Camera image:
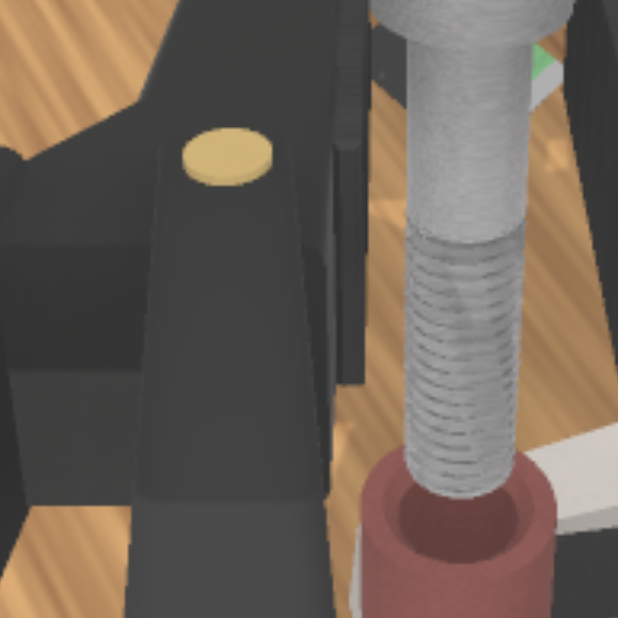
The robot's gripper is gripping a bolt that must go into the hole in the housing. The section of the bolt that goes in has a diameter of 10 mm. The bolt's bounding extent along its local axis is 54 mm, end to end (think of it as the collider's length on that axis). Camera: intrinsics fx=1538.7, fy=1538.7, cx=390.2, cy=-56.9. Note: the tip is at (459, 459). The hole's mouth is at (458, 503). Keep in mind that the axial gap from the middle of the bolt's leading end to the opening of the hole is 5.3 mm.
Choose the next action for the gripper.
It's lined up and straight, so push it straight in.
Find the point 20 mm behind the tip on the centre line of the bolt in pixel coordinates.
(464, 276)
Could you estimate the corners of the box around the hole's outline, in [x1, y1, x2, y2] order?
[398, 459, 518, 550]
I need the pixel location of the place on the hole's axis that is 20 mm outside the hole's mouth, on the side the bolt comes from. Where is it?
(462, 327)
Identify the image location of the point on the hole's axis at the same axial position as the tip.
(459, 459)
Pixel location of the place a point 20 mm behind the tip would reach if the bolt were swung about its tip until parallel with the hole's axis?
(464, 276)
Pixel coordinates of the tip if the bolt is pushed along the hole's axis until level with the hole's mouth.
(458, 503)
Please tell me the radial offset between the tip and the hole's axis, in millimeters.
0.0 mm
